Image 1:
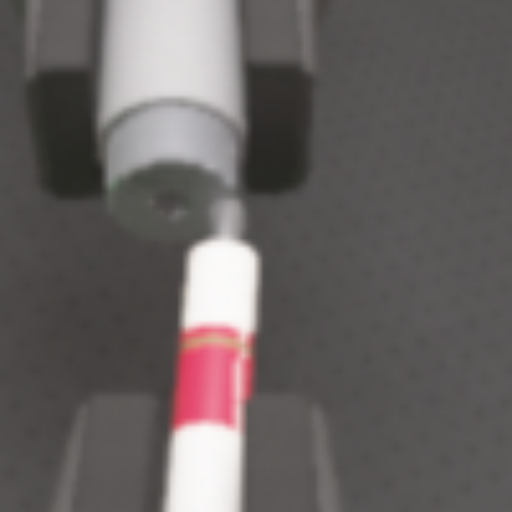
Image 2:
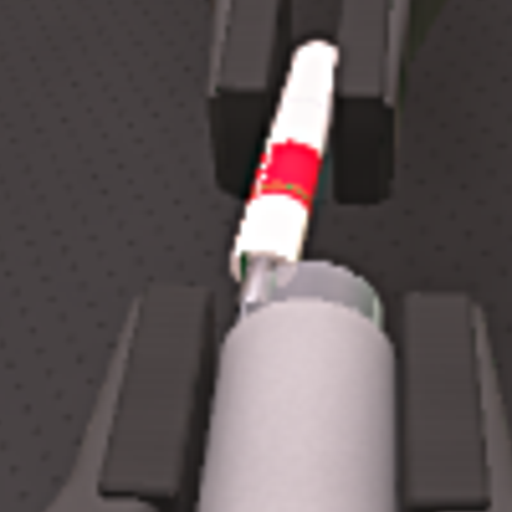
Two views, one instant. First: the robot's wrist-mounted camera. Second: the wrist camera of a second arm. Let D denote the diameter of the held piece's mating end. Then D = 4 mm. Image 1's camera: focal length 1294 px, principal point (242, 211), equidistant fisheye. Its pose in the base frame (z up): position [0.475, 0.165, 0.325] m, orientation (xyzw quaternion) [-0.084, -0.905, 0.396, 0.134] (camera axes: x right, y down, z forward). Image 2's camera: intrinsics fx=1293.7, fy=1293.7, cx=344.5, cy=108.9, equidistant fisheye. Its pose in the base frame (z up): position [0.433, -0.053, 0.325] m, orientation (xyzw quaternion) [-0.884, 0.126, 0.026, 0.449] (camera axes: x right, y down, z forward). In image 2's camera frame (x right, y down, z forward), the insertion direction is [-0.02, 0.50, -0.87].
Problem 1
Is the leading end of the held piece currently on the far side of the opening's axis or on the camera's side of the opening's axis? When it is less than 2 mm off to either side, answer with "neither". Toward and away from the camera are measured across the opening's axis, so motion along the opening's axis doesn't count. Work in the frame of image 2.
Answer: neither
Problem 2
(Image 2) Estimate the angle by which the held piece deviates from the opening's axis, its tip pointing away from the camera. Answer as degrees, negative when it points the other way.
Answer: 1
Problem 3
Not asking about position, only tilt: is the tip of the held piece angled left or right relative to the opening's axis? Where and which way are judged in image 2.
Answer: Left
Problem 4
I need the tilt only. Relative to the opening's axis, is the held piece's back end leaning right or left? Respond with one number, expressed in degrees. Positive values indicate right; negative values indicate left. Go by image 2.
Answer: 5
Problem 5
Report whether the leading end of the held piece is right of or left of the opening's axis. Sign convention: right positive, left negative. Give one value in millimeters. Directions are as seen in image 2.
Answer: -6.8
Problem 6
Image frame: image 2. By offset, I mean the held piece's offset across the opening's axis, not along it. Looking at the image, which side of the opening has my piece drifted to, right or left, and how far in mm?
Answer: Left, 6.8 mm
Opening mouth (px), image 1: (171, 203)
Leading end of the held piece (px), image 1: (227, 208)
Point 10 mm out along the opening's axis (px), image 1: (171, 267)
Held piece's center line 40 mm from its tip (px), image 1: (205, 496)
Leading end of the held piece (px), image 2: (251, 311)
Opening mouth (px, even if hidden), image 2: (311, 316)
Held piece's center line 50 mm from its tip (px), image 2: (309, 98)
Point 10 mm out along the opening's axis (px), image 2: (314, 263)
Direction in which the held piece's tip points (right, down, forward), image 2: [-0.11, 0.50, -0.86]
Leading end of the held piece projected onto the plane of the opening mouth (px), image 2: (251, 315)
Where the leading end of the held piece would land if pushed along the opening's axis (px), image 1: (227, 203)
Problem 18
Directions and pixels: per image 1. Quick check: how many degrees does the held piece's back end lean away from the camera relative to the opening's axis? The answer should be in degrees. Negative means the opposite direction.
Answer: 0
